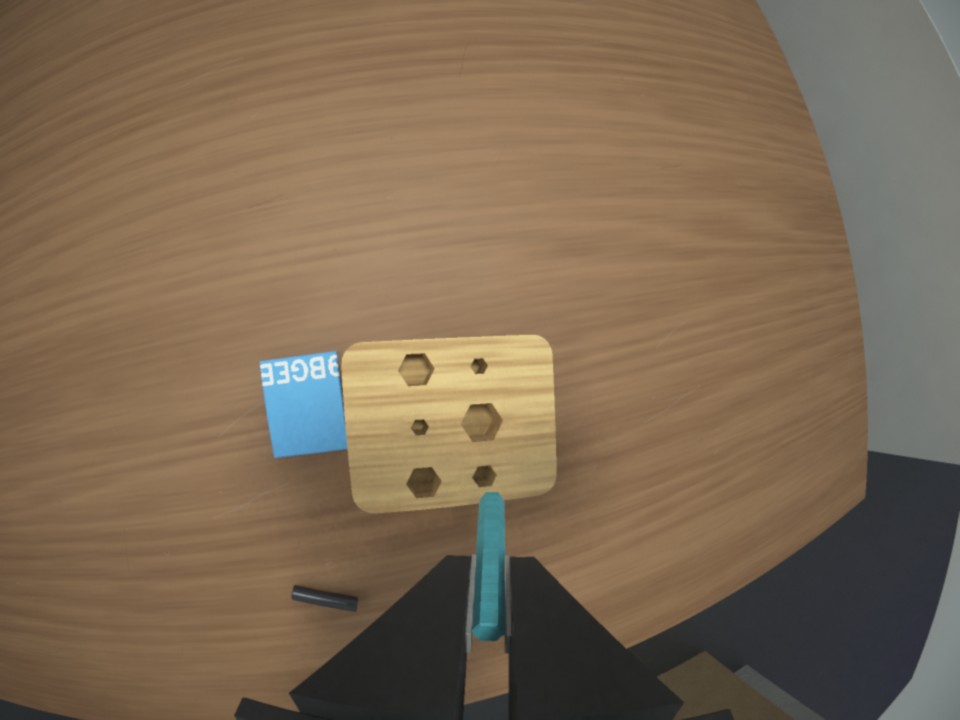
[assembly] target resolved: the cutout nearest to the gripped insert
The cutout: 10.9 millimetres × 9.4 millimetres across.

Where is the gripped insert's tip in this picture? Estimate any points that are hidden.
(491, 499)

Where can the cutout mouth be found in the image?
(484, 476)

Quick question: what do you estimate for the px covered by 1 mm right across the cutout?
2.3

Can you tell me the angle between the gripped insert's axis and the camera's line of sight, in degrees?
35 degrees

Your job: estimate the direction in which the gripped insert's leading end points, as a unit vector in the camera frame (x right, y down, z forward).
[0.04, -0.30, 0.95]

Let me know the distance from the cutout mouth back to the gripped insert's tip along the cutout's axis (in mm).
23.7 mm

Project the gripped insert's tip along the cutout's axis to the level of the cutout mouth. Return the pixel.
(478, 483)

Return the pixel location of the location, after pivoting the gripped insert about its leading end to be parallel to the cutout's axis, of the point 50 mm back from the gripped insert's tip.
(537, 552)

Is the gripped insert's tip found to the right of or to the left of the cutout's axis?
Left

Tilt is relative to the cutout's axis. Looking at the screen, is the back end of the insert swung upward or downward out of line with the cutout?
downward

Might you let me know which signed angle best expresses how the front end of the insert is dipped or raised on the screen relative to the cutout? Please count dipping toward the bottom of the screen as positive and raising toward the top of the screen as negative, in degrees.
-17°

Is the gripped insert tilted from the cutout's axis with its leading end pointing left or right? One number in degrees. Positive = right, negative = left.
+14

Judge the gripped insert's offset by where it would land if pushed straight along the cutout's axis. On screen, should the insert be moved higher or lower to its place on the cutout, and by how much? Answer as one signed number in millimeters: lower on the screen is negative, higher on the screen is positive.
+2.8 mm

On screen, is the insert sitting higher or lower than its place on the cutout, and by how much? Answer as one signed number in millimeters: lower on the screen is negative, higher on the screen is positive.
-2.8 mm
